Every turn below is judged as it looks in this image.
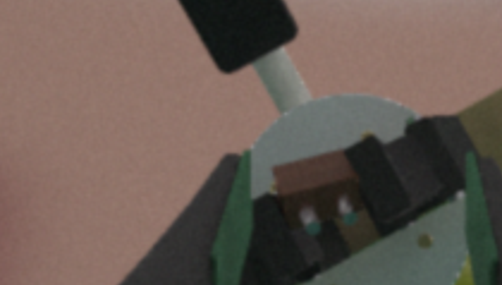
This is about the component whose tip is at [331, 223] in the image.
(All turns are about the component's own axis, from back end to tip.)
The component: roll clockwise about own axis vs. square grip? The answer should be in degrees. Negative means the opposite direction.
16
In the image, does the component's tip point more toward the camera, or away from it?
toward
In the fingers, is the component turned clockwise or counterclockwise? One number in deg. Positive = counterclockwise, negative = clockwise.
-16
